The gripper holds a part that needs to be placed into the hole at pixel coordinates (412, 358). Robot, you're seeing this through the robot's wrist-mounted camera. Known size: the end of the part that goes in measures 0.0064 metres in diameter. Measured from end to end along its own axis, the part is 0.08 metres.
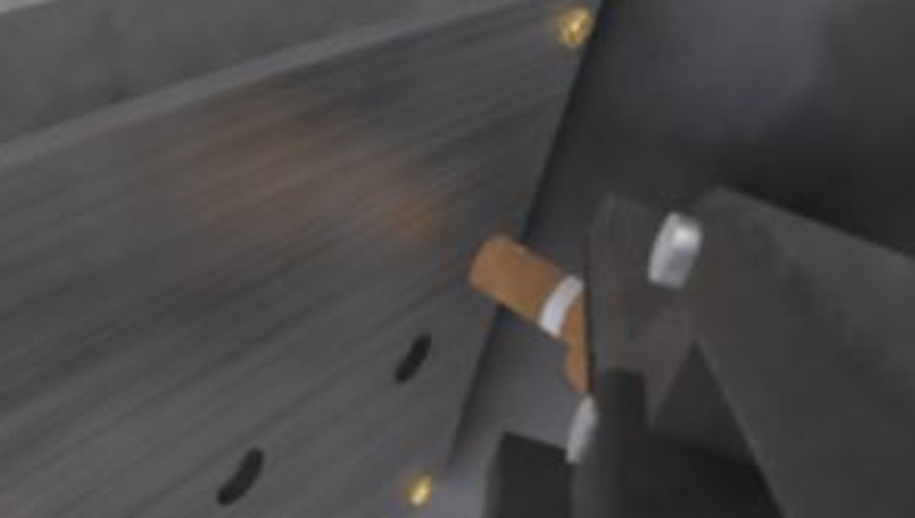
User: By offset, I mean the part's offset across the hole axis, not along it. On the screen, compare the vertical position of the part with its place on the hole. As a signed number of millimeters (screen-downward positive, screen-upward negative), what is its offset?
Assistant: -14 mm
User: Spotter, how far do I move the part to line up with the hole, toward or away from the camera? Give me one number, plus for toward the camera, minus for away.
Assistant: -5 mm
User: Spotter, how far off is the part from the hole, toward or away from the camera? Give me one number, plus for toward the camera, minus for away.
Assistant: +5 mm
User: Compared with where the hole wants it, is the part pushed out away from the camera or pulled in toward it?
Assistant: Pulled in
